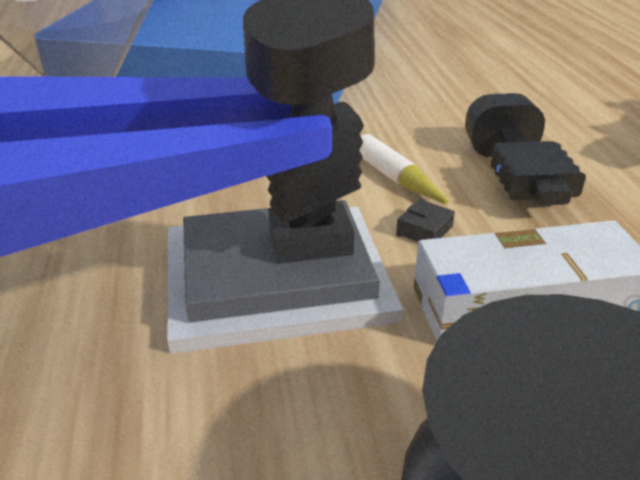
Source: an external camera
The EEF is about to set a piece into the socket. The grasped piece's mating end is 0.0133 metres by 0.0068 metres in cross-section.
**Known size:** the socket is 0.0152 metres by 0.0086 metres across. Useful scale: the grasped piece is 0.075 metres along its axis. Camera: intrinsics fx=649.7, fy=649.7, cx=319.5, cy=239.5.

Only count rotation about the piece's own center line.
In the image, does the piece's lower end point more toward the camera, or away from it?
away

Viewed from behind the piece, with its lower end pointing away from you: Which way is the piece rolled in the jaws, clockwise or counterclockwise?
counterclockwise
